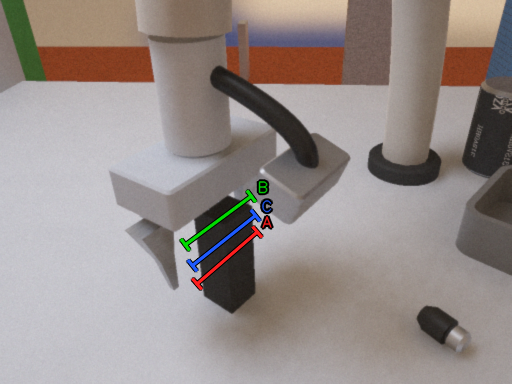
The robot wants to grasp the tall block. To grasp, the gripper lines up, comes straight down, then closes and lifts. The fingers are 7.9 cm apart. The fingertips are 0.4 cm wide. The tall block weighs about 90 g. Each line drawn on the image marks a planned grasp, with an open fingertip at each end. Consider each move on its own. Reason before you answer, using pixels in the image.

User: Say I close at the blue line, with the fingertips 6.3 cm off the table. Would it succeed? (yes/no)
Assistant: Open fingertips: [192, 265] and [255, 215]
Way in: clear.
The fingers overlap it by 3.1 cm from their tips.
Width at the pads: 3.1 cm
Once gripped, the pads press on it head-on.
Weight: about 90 g
Center of mass: [226, 253], 0.2 cm horizontally from the middle of where it's gripped
The pads can hold that.
Answer: yes

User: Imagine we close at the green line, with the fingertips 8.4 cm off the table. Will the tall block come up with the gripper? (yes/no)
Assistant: Open fingertips: [185, 244] and [251, 196]
Way in: clear.
The fingers overlap it by 1.1 cm from their tips.
Width at the pads: 3.1 cm
Once gripped, the pads press on it head-on.
Weight: about 90 g
Center of mass: [226, 253], 0.2 cm horizontally from the middle of where it's gripped
The pads can hold that.
Answer: yes
